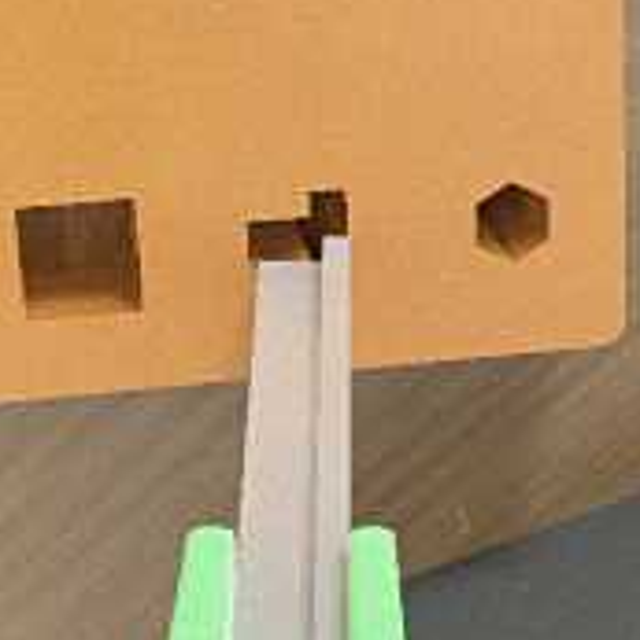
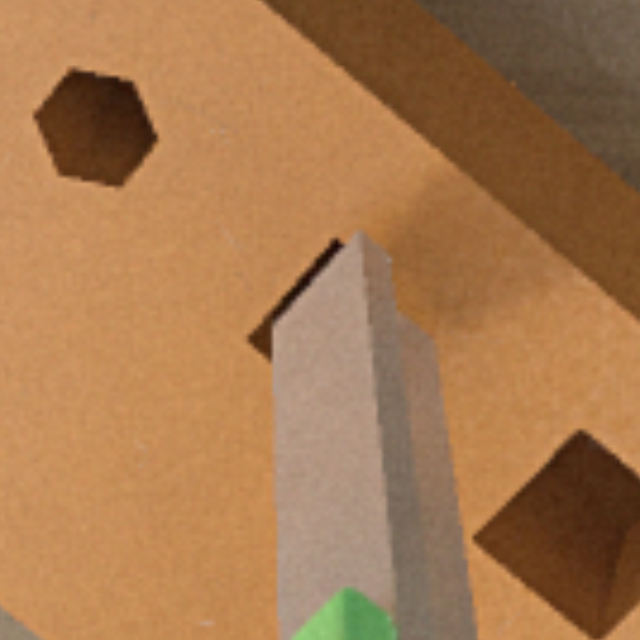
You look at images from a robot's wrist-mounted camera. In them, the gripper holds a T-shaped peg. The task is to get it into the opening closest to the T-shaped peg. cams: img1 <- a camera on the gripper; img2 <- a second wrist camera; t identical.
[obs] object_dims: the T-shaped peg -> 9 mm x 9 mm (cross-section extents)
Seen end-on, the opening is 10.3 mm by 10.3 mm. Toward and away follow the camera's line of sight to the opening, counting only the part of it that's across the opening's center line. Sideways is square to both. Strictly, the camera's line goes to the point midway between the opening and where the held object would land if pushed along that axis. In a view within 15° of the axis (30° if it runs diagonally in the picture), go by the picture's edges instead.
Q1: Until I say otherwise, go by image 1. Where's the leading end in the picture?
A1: (304, 275)
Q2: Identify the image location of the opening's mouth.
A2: (298, 241)
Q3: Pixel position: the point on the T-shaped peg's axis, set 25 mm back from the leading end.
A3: (300, 400)
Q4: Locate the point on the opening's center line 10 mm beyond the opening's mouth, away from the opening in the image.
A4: (311, 270)
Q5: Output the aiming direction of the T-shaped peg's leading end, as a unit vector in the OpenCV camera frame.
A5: [0.00, -0.48, 0.88]
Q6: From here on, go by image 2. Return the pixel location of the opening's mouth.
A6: (347, 337)
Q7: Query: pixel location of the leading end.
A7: (365, 316)
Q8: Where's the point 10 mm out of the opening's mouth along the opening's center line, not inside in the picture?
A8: (318, 396)
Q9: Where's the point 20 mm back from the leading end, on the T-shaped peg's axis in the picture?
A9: (377, 434)
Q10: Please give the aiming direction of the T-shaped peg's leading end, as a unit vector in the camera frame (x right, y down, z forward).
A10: [0.01, -0.51, 0.86]
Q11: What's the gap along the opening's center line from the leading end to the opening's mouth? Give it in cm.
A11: 0.22 cm
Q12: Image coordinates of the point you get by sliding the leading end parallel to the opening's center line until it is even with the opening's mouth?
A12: (371, 304)
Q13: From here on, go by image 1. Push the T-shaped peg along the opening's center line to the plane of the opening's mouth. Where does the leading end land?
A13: (302, 269)
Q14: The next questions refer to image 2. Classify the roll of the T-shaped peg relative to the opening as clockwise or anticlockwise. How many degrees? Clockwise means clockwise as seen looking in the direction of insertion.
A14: 2° clockwise
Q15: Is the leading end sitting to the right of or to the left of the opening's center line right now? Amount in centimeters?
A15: 0.06 cm right
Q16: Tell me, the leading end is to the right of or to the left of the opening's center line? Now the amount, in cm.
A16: 0.06 cm right
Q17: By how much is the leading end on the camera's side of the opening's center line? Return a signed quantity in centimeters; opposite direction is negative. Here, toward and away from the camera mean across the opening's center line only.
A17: 0.30
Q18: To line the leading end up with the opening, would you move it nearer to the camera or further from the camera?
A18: Further
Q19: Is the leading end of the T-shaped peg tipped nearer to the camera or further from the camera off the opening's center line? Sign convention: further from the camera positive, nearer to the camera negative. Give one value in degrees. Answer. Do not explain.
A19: 7
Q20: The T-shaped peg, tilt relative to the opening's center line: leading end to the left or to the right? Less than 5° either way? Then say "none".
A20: Left
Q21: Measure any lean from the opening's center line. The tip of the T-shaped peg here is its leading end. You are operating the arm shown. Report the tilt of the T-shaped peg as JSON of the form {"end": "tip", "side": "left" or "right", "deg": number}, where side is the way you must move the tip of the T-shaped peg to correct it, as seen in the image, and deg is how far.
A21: {"end": "tip", "side": "right", "deg": 11}
